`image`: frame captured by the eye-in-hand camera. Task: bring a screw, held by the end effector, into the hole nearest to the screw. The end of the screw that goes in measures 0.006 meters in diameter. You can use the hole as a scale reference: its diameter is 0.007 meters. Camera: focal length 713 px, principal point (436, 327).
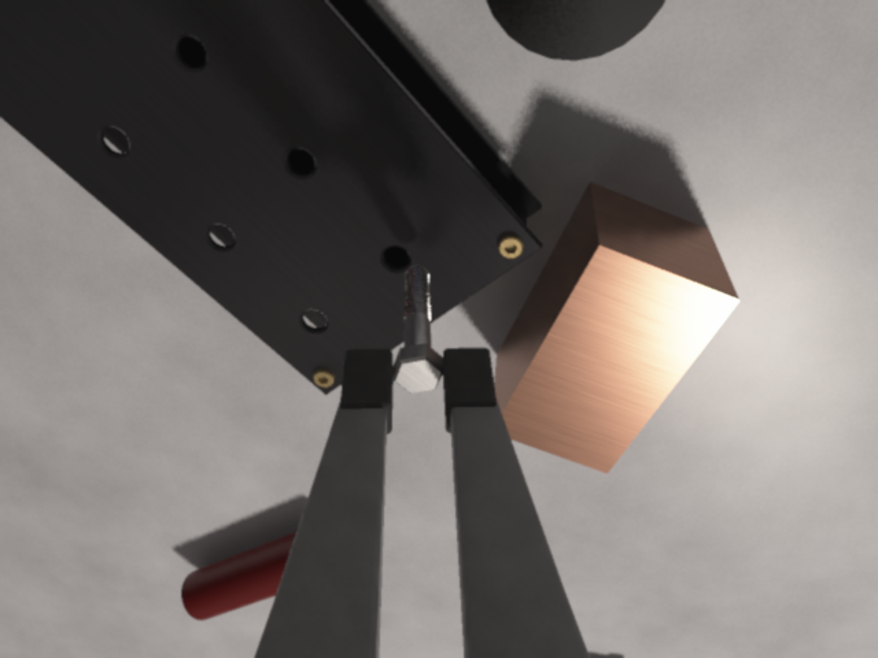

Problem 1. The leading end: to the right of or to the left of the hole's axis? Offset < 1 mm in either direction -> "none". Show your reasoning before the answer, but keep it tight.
Leading end at (416, 274), hole at (395, 259)
Gap along the axis ≈ 9.2 mm
Pushed straight in, it lands at (421, 255)
Its miss has a component of 24.1 px to the right
Scale that way ≈ 3.95 px/mm
Offset = 24.1 / 3.95 = 6.1 mm
So: right
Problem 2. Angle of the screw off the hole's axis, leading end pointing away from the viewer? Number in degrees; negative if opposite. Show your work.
If it were straight, the screw would be seen about 32° from end-on
It's seen about 34° from end-on
Its back end leans 34 - 32 = 2° away from the viewer, so its leading end points toward the viewer
So: -2
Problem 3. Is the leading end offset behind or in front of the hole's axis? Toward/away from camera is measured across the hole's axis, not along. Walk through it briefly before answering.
Leading end at (416, 274), hole at (395, 259)
Gap along the axis ≈ 9.2 mm
Pushed straight in, it lands at (421, 255)
Its miss has a component of 11.0 px toward the viewer
Scale that way ≈ 3.4 px/mm
Offset = 11.0 / 3.4 = 3.2 mm
So: in front
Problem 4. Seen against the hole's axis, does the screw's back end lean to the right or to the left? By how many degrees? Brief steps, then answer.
Leading end at (416, 274)
30 mm back along its center line: (417, 354)
If it were straight, that would be at (397, 347)
The difference has a component of 21.9 px to the right
At about 4.79 px/mm, that's 21.9 / 4.79 = 4.6 mm
Its back end leans asin(4.6 / 30) = 9° that way, so its leading end points to the left
So: right, 9°
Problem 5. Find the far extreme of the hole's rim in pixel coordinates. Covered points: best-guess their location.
(392, 270)
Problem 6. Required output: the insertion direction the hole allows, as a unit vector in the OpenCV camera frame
[0.11, -0.57, 0.81]
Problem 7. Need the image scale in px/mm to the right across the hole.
3.9
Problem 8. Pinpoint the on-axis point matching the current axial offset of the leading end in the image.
(389, 277)
